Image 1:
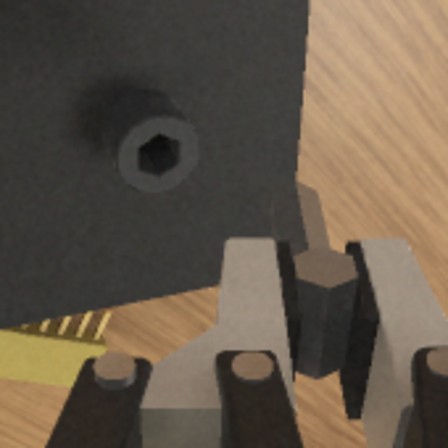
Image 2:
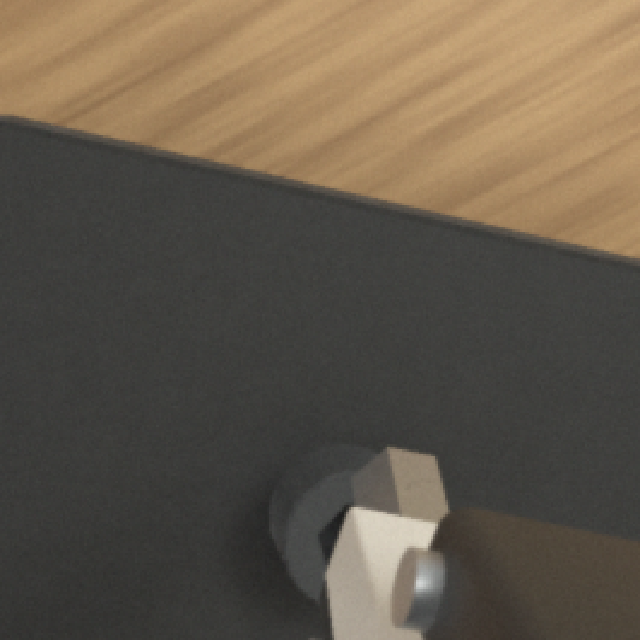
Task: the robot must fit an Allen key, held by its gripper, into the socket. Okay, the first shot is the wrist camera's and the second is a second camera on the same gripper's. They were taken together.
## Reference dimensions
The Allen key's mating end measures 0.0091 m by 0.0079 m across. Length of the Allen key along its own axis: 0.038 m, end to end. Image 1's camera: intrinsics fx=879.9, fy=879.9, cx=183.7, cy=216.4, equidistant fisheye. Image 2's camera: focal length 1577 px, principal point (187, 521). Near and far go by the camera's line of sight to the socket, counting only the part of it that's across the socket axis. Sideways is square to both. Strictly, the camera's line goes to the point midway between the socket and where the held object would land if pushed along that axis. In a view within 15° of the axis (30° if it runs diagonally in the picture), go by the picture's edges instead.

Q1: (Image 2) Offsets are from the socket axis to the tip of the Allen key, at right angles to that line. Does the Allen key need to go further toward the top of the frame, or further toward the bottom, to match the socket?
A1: Further toward the bottom
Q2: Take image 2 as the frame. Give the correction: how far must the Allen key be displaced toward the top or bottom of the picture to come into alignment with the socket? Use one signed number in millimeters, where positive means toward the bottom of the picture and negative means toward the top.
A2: +15.4 mm
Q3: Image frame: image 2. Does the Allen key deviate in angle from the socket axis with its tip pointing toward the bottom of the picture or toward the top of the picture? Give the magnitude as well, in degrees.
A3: 17° up
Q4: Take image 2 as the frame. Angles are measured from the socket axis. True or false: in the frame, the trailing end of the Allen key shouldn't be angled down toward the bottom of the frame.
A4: True
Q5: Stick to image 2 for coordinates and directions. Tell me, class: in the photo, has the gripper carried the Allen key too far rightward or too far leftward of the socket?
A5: It has carried it too far leftward.
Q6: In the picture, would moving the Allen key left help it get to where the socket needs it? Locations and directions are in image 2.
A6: No
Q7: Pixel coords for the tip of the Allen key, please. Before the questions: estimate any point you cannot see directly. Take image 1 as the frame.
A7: (293, 200)
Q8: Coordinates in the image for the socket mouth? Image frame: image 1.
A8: (159, 155)
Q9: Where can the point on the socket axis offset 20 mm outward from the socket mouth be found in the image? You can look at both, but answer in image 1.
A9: (191, 211)
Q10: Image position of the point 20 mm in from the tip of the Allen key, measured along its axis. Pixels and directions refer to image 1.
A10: (306, 274)
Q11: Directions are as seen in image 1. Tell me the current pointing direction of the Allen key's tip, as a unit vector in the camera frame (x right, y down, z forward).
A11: [0.00, -0.56, 0.83]
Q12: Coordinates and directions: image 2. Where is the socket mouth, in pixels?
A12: (357, 543)
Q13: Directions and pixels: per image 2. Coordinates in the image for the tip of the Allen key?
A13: (397, 484)
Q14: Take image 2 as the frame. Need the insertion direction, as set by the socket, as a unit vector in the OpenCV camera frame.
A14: [-0.08, -0.29, 0.95]
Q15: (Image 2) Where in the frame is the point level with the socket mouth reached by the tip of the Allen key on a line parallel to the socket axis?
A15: (340, 411)
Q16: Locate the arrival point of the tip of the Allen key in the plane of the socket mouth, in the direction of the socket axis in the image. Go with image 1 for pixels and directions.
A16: (229, 118)
